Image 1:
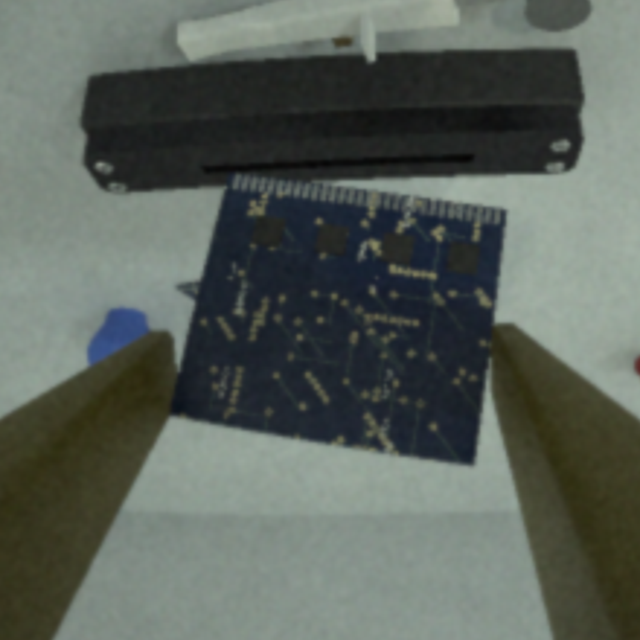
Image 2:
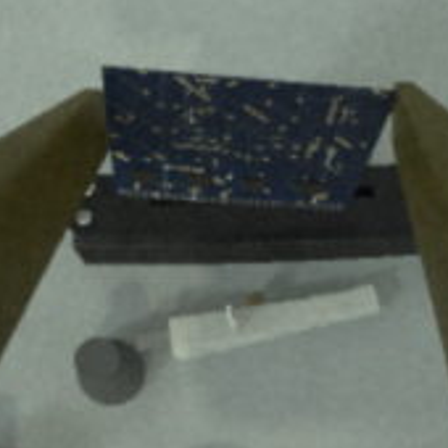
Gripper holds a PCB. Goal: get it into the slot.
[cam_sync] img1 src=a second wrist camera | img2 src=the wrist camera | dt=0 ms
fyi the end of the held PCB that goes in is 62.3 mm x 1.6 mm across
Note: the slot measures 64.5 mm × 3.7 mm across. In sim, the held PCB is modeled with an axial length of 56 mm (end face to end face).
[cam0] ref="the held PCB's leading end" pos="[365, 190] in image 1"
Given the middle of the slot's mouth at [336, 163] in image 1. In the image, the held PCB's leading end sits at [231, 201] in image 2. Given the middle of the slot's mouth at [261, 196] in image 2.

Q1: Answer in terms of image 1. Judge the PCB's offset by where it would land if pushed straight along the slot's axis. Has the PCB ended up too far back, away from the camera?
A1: No

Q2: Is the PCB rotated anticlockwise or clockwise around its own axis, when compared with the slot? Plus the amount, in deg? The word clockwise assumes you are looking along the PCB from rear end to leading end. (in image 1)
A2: 1° clockwise

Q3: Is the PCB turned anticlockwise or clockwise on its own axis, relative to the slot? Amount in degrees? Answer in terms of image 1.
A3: 1° clockwise

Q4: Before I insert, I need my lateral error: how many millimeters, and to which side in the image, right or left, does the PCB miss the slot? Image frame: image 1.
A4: 6.6 mm, right

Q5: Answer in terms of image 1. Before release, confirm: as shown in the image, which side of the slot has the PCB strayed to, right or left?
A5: Right

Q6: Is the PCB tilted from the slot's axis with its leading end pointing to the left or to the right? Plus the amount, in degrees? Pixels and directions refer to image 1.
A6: 10° right

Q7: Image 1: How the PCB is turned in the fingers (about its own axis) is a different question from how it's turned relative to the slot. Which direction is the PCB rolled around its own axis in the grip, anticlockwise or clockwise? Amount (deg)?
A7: 0°
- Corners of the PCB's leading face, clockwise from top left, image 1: [233, 172], [502, 208], [501, 211], [235, 175]
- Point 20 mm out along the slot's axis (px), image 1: [336, 240]
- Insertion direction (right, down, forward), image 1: [-0.03, -0.93, 0.37]
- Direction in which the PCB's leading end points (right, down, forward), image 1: [0.15, -0.93, 0.35]
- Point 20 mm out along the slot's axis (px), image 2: [255, 162]
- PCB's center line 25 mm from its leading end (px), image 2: [239, 155]
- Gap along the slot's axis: 11.6 mm
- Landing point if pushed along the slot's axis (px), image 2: [236, 219]
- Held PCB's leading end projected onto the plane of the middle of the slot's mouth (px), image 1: [365, 145]

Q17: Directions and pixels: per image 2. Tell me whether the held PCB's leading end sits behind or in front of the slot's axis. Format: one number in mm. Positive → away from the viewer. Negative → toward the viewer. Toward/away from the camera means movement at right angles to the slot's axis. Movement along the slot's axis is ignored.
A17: -5.6
